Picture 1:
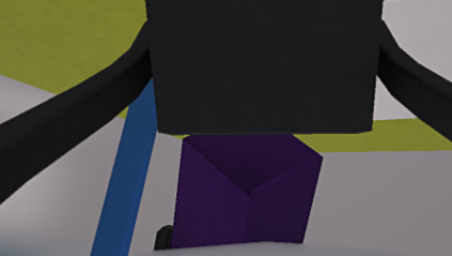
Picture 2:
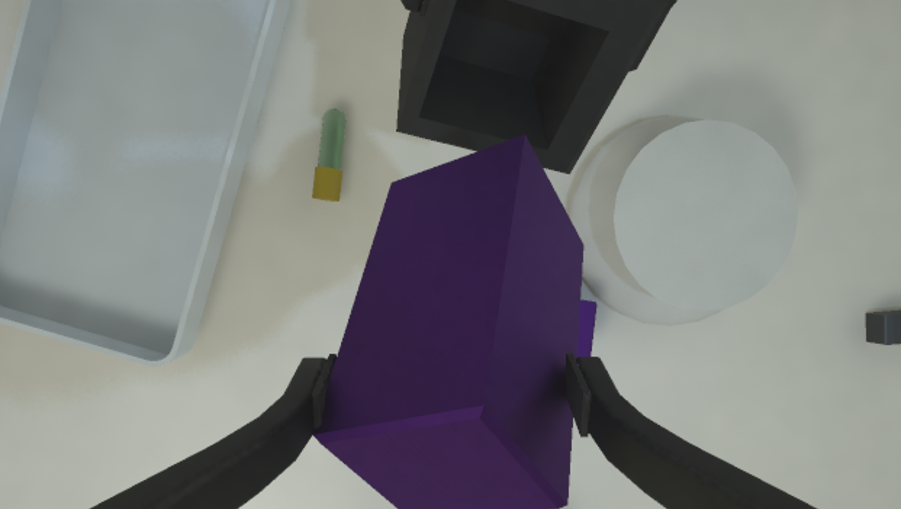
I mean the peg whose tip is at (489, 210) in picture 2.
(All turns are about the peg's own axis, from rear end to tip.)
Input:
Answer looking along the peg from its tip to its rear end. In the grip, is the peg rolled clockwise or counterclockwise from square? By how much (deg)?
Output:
Clockwise, 29.0°
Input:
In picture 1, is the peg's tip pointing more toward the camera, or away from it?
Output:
Toward
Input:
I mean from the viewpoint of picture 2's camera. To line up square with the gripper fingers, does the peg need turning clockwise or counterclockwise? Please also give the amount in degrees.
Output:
Clockwise, 29.0°
